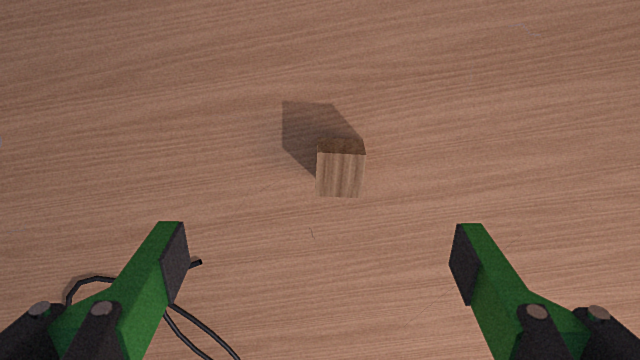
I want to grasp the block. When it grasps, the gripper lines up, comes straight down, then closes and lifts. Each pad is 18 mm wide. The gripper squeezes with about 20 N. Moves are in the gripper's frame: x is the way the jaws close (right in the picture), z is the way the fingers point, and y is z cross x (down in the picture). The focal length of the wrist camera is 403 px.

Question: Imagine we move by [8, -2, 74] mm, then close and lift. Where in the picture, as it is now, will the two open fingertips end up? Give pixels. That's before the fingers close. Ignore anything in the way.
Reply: [246, 148] and [427, 150]

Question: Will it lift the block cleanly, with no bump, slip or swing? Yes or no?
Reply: Yes

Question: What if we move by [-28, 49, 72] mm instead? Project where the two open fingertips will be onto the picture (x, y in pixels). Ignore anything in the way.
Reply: [188, 234] and [351, 235]

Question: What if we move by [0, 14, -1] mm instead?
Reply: [192, 276] and [446, 278]

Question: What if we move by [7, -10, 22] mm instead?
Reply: [218, 185] and [458, 187]
